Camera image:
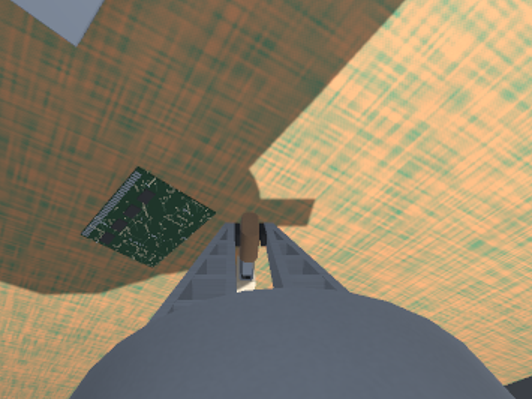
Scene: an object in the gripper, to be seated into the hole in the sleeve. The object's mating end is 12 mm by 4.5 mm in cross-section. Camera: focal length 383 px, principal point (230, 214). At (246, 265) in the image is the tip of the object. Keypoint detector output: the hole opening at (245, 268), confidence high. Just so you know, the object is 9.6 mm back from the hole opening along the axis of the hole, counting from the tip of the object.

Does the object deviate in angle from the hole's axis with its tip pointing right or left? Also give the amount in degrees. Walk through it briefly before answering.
Tip at (246, 265)
20 mm back along its center line: (249, 238)
If it were straight, that would be at (247, 238)
The difference has a component of 1.2 px right
At about 2.22 px/mm, that's 1.2 / 2.22 = 0.5 mm
Its rear end leans asin(0.5 / 20) = 1° that way, so its tip points left
Final answer: 1° left

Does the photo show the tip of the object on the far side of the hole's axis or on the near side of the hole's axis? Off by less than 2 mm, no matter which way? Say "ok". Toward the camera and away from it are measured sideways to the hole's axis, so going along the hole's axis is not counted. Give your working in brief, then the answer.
Tip at (246, 265), hole at (245, 268)
Gap along the axis ≈ 9.6 mm
Pushed straight in, it lands at (245, 276)
Its miss has a component of 8.1 px to the near side
Scale that way ≈ 1.6 px/mm
Offset = 8.1 / 1.6 = 5.1 mm
Final answer: near side

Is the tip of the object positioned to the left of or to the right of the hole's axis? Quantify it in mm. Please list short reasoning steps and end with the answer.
Tip at (246, 265), hole at (245, 268)
Gap along the axis ≈ 9.6 mm
Pushed straight in, it lands at (245, 276)
Its miss has a component of 0.5 px right
Scale that way ≈ 1.96 px/mm
Offset = 0.5 / 1.96 = 0.3 mm
Final answer: 0.3 mm right
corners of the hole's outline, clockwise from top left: (240, 258), (250, 258), (251, 278), (241, 278)
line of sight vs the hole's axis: 37°
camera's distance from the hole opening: 20.0 cm
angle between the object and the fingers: 63°
